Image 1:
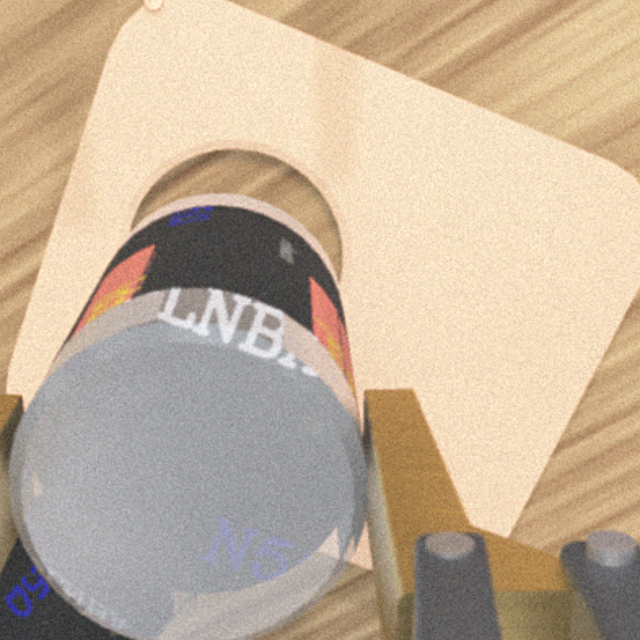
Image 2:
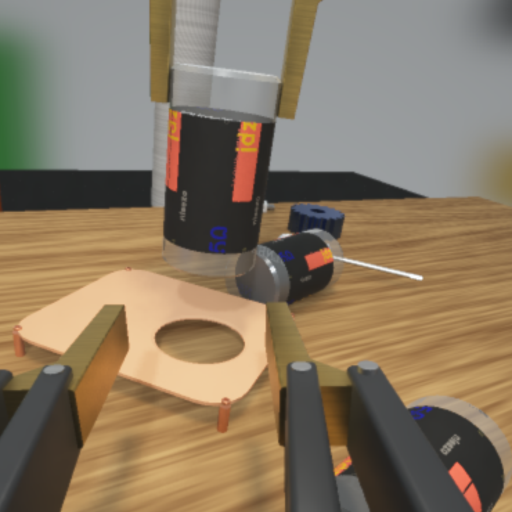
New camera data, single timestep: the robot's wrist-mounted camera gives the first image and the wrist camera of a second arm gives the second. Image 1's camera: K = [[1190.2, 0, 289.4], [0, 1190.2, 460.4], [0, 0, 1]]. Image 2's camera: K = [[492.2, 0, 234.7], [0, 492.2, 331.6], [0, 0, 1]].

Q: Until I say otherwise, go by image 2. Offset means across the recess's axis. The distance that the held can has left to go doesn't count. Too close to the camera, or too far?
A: Too close.

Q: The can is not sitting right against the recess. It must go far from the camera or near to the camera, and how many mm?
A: Far from the camera, by 1 mm.

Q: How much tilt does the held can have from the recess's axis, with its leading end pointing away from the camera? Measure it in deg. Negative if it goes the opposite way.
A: 0

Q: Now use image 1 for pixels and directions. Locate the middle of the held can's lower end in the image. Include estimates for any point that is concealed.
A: (222, 312)

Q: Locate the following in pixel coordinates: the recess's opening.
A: (235, 259)

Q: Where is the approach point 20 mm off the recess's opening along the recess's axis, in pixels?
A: (231, 282)

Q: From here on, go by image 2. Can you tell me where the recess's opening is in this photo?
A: (200, 337)

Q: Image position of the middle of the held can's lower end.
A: (208, 261)

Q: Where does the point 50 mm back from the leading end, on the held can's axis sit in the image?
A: (218, 156)

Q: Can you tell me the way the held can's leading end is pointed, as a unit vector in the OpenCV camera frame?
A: [-0.12, 0.87, 0.48]

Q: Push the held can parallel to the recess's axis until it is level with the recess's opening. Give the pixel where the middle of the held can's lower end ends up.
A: (201, 338)

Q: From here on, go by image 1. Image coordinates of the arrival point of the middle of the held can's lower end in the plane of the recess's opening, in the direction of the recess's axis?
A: (232, 257)

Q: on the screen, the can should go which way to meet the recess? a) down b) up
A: a

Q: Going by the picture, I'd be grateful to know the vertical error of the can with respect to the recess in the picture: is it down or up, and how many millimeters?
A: Up, 1 mm
